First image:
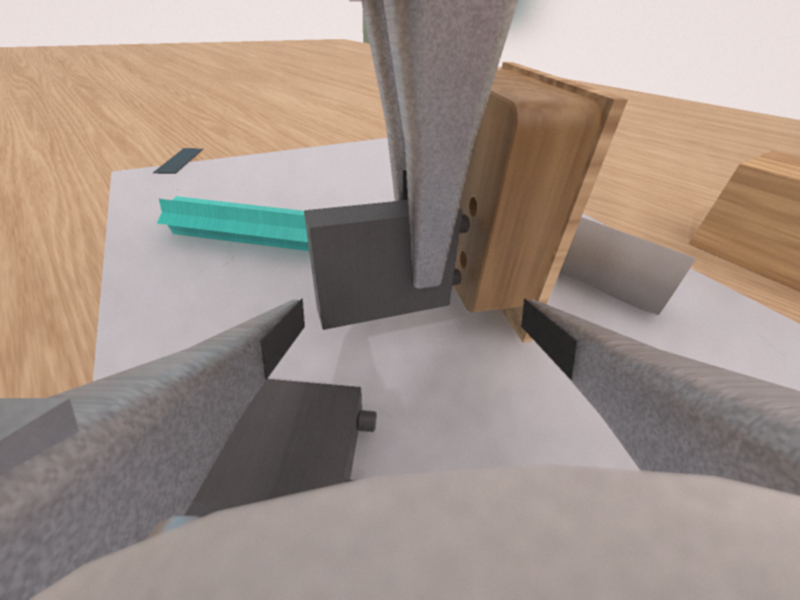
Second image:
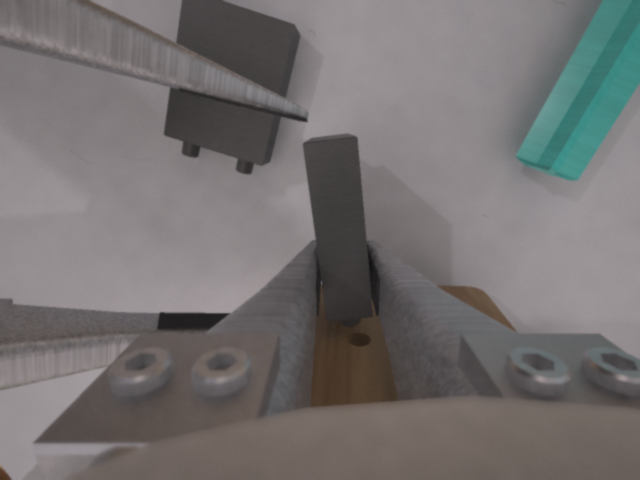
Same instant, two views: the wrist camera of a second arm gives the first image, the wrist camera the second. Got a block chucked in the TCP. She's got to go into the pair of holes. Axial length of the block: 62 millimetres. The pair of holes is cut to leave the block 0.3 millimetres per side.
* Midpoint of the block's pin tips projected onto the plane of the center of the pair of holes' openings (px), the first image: (469, 250)
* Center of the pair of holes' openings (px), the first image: (467, 234)
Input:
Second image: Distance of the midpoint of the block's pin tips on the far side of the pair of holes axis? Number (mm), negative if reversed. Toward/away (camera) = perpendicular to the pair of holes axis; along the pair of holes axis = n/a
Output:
5.4
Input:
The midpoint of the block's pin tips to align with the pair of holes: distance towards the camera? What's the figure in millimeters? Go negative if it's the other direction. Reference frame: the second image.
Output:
5.4
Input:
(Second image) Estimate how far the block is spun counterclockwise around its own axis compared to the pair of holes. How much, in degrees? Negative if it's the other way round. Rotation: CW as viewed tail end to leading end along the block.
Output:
4
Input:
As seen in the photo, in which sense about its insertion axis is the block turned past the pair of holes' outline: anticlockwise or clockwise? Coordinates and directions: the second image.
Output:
anticlockwise
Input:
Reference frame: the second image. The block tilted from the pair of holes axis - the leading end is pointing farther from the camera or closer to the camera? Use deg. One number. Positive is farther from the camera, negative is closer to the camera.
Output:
1
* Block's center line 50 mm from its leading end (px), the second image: (334, 174)
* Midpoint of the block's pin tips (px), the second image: (348, 304)
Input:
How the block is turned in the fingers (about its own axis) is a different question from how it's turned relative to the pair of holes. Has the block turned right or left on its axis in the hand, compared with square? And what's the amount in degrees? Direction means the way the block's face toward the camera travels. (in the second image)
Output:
0 degrees
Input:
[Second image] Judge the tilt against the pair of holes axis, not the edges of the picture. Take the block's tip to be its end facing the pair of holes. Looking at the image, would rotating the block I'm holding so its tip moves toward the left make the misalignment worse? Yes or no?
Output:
No
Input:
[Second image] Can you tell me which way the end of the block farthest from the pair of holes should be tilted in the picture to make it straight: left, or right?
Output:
Right
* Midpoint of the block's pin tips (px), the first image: (462, 251)
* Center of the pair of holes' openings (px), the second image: (358, 319)
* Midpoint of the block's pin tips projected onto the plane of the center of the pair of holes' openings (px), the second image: (348, 311)
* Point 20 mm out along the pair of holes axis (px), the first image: (422, 238)
